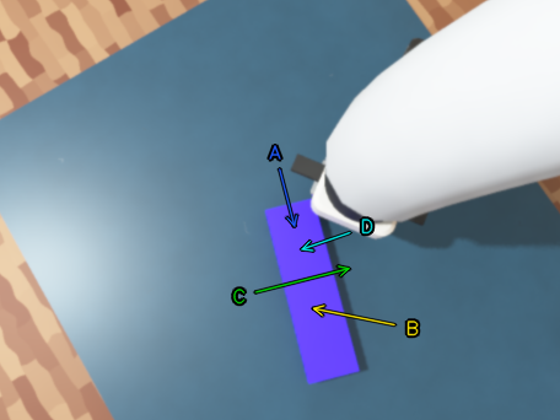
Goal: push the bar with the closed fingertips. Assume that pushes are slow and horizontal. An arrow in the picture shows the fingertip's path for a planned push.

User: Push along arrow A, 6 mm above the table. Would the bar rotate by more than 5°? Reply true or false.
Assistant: false
